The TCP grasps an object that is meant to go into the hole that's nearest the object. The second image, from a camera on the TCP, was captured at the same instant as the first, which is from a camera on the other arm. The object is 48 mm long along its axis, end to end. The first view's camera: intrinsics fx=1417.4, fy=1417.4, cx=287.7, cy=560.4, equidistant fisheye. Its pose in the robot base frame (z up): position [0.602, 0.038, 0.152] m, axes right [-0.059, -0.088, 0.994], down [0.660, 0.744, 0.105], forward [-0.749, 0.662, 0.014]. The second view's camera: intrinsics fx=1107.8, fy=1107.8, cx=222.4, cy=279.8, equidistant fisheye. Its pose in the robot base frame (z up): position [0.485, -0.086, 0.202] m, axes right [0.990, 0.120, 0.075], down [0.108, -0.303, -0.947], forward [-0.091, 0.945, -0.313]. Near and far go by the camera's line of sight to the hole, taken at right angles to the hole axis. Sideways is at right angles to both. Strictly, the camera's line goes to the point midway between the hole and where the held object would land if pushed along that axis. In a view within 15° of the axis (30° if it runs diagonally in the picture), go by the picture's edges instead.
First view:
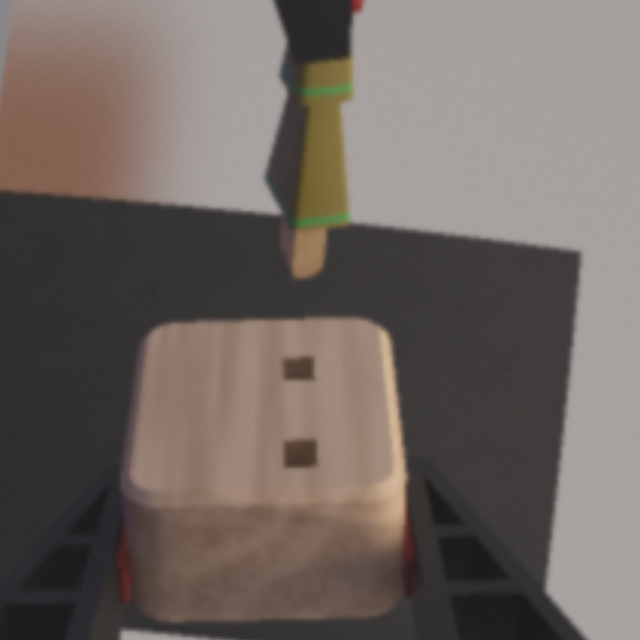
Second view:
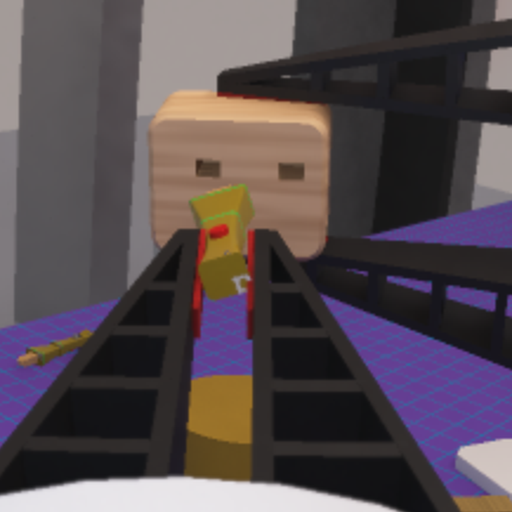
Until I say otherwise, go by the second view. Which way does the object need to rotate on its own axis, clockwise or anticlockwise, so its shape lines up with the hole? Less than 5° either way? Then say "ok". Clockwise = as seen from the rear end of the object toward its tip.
Clockwise
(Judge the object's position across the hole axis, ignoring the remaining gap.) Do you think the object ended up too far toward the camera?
Yes
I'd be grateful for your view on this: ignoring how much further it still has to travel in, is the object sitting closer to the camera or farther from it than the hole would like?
closer
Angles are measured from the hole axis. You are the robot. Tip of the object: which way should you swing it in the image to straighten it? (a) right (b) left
a
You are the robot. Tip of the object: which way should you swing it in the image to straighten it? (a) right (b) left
a
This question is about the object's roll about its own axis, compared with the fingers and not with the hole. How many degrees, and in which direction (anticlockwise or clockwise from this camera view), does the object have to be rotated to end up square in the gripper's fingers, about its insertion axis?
17°, clockwise
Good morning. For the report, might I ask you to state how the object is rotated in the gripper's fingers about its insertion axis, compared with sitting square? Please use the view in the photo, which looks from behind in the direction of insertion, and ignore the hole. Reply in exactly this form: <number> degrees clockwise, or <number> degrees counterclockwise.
17 degrees counterclockwise
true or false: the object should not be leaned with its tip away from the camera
true
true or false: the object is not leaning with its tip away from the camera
false
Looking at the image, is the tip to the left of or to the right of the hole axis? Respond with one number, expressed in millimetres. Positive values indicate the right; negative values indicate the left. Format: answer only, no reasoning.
4.4
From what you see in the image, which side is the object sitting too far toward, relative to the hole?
The right
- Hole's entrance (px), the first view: (298, 368)
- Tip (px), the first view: (300, 270)
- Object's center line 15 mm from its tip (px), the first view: (309, 157)
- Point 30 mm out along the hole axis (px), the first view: (292, 141)
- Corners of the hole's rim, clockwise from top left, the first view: (282, 357), (313, 356), (314, 379), (282, 380)
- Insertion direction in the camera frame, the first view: [0.03, 0.75, 0.66]
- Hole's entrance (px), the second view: (207, 168)
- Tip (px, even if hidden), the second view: (221, 194)
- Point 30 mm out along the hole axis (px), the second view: (184, 221)
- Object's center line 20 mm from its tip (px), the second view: (222, 224)
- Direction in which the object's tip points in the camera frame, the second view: [-0.01, -0.33, 0.94]
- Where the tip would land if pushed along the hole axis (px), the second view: (231, 167)
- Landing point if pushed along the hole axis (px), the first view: (303, 391)
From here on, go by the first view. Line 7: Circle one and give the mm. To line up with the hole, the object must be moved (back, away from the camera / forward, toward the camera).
Back, away from the camera, 4.9 mm
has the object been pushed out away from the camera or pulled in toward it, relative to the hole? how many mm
pulled in toward the camera, 4.9 mm
